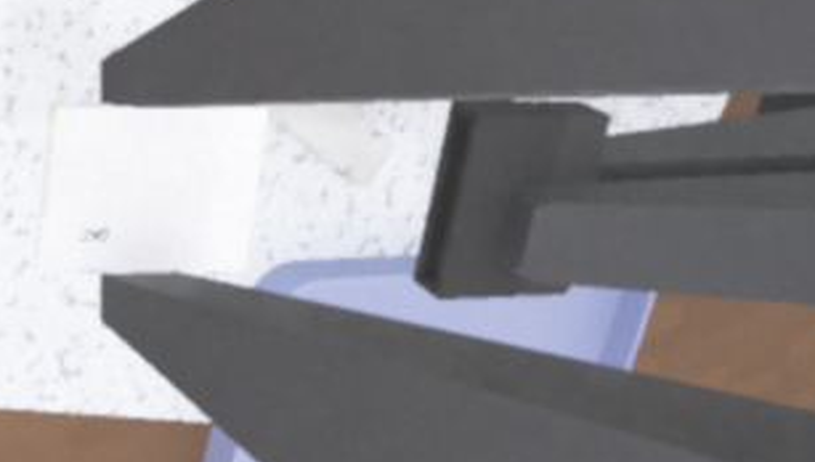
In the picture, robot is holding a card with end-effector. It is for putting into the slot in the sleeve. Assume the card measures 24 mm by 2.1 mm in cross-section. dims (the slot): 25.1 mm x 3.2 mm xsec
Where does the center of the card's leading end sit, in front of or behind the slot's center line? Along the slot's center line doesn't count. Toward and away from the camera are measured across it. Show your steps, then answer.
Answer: Leading end at (253, 188), slot at (443, 200)
Gap along the axis ≈ 27.8 mm
Pushed straight in, it lands at (418, 186)
Its miss has a component of 24.4 px away from the viewer
Scale that way ≈ 4.23 px/mm
Offset = 24.4 / 4.23 = 5.8 mm
Answer: Behind
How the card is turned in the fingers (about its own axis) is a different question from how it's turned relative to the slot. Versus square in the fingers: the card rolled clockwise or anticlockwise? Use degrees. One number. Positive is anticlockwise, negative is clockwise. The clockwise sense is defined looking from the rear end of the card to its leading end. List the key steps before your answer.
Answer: Across its leading end, its midline runs from (242, 266) to (264, 107)
Square in the fingers, that would run from (253, 272) to (253, 104)
So it's rolled about 16° clockwise
Answer: -16
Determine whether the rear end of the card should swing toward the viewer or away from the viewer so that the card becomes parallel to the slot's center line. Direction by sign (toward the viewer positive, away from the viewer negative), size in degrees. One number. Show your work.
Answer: If it were straight, the card would be seen about 61° from end-on
It's seen about 61° from end-on
Its rear end leans 61 - 61 = 0°
Answer: 0
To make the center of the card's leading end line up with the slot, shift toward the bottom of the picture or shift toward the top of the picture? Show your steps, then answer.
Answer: Leading end at (253, 188), slot at (443, 200)
Gap along the axis ≈ 27.8 mm
Pushed straight in, it lands at (418, 186)
Its miss has a component of 14.8 px toward the top of the picture
Scale that way ≈ 6.81 px/mm
Offset = 14.8 / 6.81 = 2.2 mm
Answer: Down
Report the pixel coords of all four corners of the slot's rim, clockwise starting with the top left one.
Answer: (455, 115), (468, 122), (432, 284), (419, 274)
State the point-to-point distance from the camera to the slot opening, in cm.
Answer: 20.7 cm
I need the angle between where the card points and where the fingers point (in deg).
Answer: 90°
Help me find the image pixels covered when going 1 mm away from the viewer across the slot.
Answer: 4.4
